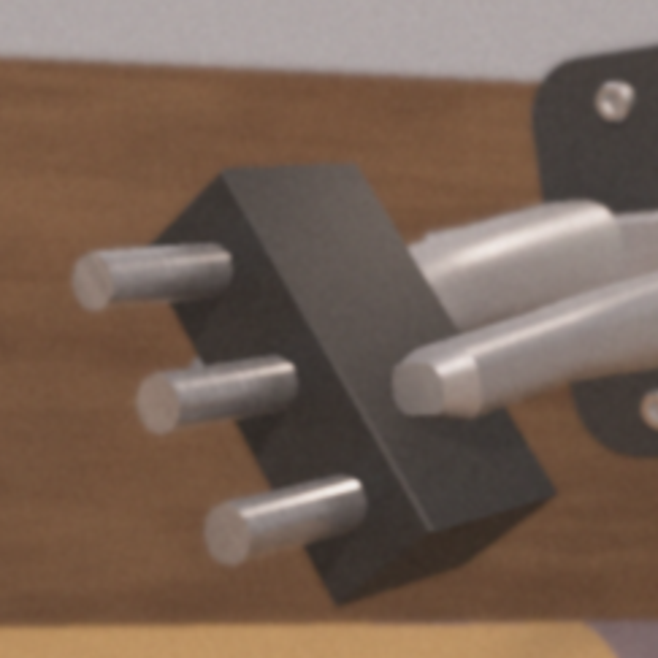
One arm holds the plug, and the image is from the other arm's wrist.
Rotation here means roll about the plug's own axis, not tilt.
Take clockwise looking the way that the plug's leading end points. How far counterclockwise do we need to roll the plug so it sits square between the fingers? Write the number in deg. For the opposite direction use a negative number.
31.8
